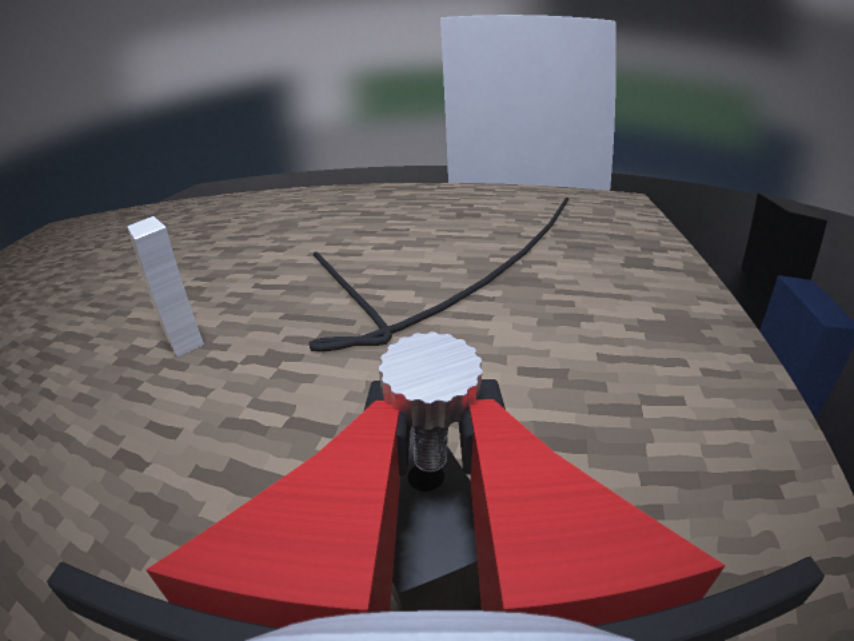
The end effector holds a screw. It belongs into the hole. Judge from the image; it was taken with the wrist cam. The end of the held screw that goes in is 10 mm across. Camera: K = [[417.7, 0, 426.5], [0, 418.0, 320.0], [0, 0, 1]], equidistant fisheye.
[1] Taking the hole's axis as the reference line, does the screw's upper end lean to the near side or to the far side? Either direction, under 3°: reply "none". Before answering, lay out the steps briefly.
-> Leading end at (429, 459)
30 mm back along its center line: (430, 389)
If it were straight, that would be at (423, 382)
The difference has a component of 7.5 px to the near side
At about 2.62 px/mm, that's 7.5 / 2.62 = 2.9 mm
Its upper end leans asin(2.9 / 30) = 6° that way, so its leading end points to the far side
=> Near side
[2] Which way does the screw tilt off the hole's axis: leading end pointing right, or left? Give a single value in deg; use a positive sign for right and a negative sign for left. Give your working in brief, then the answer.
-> Leading end at (429, 459)
30 mm back along its center line: (430, 389)
If it were straight, that would be at (423, 382)
The difference has a component of 5.9 px right
At about 4.06 px/mm, that's 5.9 / 4.06 = 1.5 mm
Its upper end leans asin(1.5 / 30) = 3° that way, so its leading end points left
=> -3
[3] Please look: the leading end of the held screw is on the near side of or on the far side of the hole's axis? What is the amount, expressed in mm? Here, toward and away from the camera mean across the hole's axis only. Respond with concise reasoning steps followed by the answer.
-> Leading end at (429, 459), hole at (425, 476)
Gap along the axis ≈ 5.1 mm
Pushed straight in, it lands at (430, 469)
Its miss has a component of 6.6 px to the far side
Scale that way ≈ 2.56 px/mm
Offset = 6.6 / 2.56 = 2.6 mm
=> Far side, 2.6 mm
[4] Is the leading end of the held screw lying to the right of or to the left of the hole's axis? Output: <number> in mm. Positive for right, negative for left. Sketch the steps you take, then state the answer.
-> Leading end at (429, 459), hole at (425, 476)
Gap along the axis ≈ 5.1 mm
Pushed straight in, it lands at (430, 469)
Its miss has a component of 5.5 px right
Scale that way ≈ 3.31 px/mm
Offset = 5.5 / 3.31 = 1.7 mm
=> 1.7
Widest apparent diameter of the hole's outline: 37 px
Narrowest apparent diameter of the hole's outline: 29 px
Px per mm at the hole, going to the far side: 2.6
